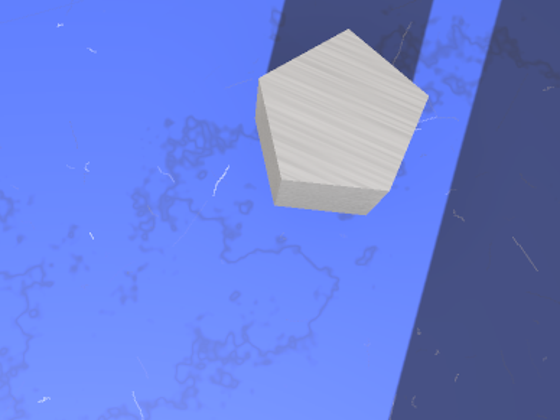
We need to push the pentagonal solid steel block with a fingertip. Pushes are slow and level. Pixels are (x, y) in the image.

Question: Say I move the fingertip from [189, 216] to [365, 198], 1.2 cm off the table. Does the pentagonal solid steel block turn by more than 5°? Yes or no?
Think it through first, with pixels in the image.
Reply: In the image, it goes mostly right.
The center of mass is at [332, 132]. Projected to the push's height, it's at [329, 139].
The push's line passes below the center of mass.
Pushing right, below the center of mass, turns it counterclockwise.
Answer: Yes
